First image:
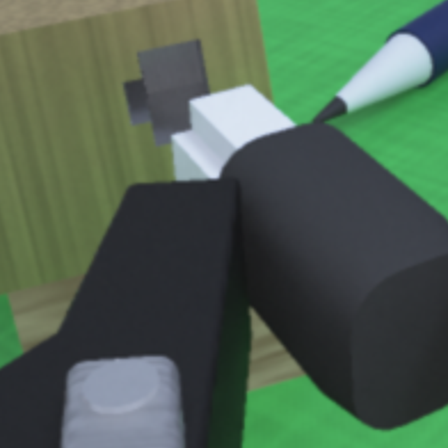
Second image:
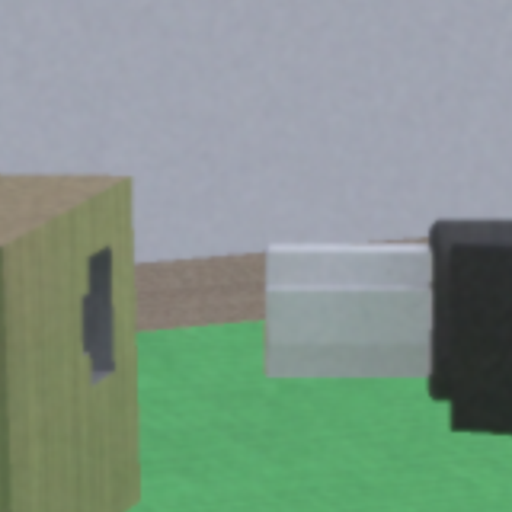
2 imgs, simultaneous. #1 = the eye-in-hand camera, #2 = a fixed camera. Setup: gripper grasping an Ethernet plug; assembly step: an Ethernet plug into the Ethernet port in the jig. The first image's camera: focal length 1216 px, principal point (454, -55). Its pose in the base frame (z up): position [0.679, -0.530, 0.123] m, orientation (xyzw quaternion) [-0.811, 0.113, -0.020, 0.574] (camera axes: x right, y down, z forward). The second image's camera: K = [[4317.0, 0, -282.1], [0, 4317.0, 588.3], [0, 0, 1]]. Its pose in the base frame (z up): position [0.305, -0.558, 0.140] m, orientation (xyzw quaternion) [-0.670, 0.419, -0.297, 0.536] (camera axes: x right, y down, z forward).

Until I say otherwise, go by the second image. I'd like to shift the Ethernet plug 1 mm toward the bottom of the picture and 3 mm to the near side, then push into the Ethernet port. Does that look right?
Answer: Not yet. Tilt the Ethernet plug's rear end 15° to the near side, pivoting on its tip. Turn it 5° counterclockwise, as seen from its rear end. Then make that move, and slide it straight in.
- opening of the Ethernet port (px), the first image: (177, 93)
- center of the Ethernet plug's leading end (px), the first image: (223, 142)
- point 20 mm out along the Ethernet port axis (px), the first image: (196, 174)
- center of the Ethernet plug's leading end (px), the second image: (265, 310)
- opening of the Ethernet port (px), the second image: (101, 315)
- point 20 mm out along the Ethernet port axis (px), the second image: (310, 320)
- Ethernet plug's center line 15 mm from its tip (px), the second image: (429, 310)
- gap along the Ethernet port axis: 15 mm
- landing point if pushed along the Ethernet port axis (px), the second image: (112, 306)
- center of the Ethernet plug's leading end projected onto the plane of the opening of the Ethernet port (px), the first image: (206, 85)
